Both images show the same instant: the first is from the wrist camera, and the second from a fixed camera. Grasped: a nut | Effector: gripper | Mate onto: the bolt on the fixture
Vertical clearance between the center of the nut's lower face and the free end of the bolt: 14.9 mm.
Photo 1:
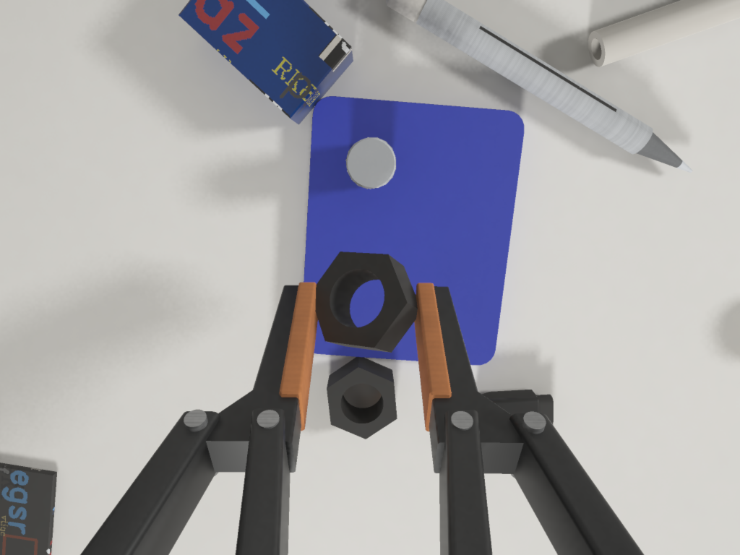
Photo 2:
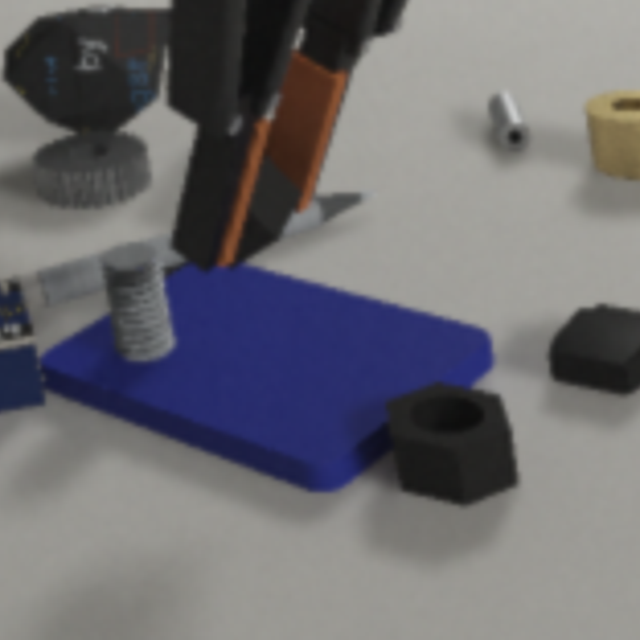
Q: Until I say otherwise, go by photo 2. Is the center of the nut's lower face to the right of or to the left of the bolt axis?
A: Right
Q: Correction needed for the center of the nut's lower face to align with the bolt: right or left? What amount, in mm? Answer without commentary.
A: Left, 33 mm
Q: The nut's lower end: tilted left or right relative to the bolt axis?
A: Right
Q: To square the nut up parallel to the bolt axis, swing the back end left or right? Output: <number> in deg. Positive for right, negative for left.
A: +33
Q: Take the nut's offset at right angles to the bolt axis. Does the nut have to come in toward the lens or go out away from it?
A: out
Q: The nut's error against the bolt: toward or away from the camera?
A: Toward
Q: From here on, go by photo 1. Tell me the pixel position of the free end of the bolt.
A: (371, 163)
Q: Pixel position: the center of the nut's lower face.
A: (374, 306)
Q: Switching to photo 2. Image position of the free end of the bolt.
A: (129, 254)
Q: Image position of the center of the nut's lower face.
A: (257, 225)
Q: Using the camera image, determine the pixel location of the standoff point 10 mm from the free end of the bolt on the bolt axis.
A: (123, 218)
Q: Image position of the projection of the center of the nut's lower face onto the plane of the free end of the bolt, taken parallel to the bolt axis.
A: (266, 282)
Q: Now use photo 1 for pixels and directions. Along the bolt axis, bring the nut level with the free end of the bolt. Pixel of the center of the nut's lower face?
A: (374, 295)
